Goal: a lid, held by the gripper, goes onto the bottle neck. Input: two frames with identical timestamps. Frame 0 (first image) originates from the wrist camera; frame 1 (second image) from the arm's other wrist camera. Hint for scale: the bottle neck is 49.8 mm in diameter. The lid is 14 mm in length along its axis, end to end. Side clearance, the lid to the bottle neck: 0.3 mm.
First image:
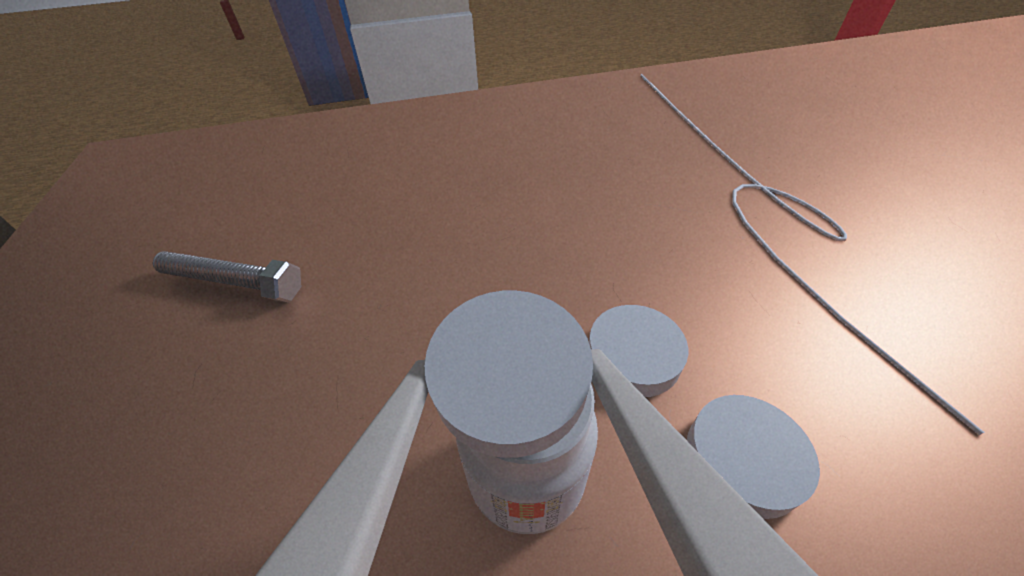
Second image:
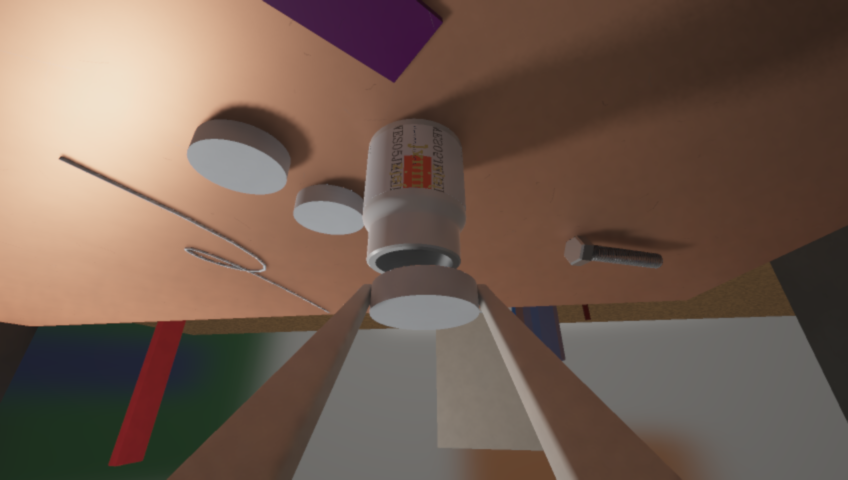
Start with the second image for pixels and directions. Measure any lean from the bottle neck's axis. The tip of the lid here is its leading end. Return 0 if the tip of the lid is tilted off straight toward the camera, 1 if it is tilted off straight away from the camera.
1
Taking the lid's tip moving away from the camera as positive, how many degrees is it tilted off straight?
6°
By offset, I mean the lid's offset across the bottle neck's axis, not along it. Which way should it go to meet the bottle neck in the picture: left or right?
Left
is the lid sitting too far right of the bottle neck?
yes
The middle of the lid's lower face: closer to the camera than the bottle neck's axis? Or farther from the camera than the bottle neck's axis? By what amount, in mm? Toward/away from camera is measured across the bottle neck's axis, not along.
0.4 mm closer
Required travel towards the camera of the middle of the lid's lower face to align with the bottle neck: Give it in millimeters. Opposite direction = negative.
-0.4
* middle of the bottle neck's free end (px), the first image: x=525, y=393
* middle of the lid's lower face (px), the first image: x=509, y=377
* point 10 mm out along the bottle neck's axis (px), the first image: x=525, y=379
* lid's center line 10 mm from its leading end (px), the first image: x=508, y=364
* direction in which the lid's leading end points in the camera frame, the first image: [0.04, 0.60, 0.80]
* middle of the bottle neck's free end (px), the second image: x=414, y=264
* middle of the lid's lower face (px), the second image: x=424, y=287
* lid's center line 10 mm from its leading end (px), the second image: x=424, y=306
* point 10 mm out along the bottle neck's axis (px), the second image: x=413, y=282
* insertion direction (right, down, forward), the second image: [0.00, -0.90, 0.43]
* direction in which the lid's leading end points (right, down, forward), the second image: [-0.01, -0.86, 0.52]
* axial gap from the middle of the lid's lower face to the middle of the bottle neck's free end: 12.8 mm
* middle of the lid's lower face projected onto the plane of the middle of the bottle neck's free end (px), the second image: x=424, y=264
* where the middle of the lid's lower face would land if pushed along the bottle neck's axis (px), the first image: x=510, y=395
